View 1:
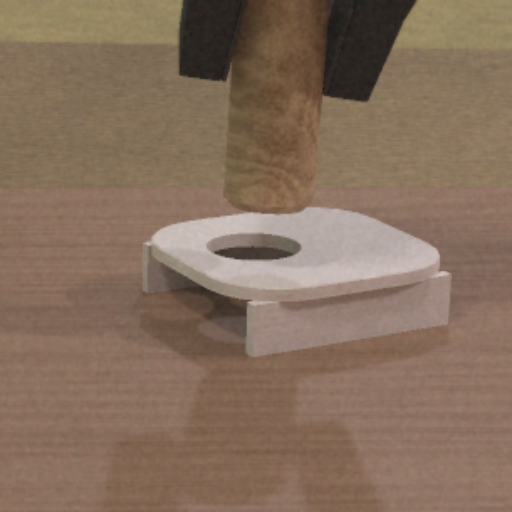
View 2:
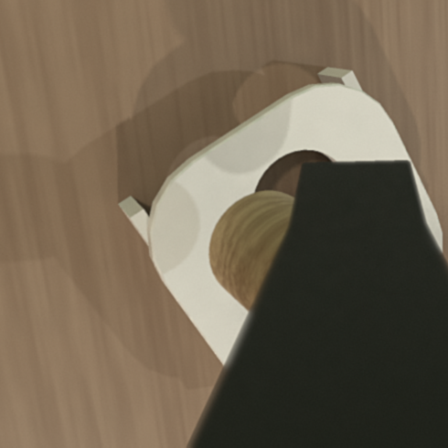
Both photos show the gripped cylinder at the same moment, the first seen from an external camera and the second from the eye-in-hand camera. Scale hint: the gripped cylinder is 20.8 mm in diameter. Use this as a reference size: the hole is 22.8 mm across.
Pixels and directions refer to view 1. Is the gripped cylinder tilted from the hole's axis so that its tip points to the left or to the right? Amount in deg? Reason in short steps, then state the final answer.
Tip at [267, 206]
30 mm back along its center line: [277, 74]
If it were straight, that would be at [272, 75]
The difference has a component of 5.3 px to the right
At about 4.48 px/mm, that's 5.3 / 4.48 = 1.2 mm
Its tail end leans asin(1.2 / 30) = 2° that way, so its tip points to the left
Answer: Left, 2°

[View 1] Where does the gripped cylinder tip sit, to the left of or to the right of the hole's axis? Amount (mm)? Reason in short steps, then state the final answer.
Tip at [267, 206], hole at [253, 246]
Gap along the axis ≈ 14.1 mm
Pushed straight in, it lands at [265, 265]
Its miss has a component of 12.7 px to the right
Scale that way ≈ 4.26 px/mm
Offset = 12.7 / 4.26 = 3.0 mm
Answer: Right, 3.0 mm

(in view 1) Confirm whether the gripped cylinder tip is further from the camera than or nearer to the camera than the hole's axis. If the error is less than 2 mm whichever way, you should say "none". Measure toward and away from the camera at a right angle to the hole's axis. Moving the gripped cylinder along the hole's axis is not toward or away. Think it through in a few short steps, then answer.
View 1: tip at [267, 206], hole at [253, 246]
View 2: tip at [258, 242], hole at [303, 203]
Let g be the gap along the axis, d the offset away from view 1's camera, and s the offset to the right in view 1
s ≈ 3.0 mm
In view 1 it looks 9.2 mm out along the axis: 0.96 g + 0.28 d = 9.2
In view 2 it looks -3.8 mm out along the axis: 0.46 g + 0.76 d + 0.46 s = -3.8
Solving: g = 14.1 mm, d = -15.3 mm
Answer: Nearer

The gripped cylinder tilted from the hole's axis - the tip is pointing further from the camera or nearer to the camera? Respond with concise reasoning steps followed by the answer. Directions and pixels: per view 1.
Tip at [267, 206]
30 mm back along its center line: [277, 74]
If it were straight, that would be at [272, 75]
The difference has a component of 1.8 px further from the camera
At about 0.94 px/mm, that's 1.8 / 0.94 = 1.9 mm
Its tail end leans asin(1.9 / 30) = 4° that way, so its tip points nearer to the camera
Answer: Nearer
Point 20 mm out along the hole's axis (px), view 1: [256, 164]
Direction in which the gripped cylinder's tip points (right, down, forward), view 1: [-0.04, 0.94, 0.34]
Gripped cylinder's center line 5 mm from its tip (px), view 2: [270, 250]
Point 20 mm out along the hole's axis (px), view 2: [346, 226]
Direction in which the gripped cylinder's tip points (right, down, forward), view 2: [-0.53, -0.25, 0.81]
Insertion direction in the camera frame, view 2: [-0.47, -0.22, 0.85]
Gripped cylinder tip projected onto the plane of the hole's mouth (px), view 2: [234, 224]
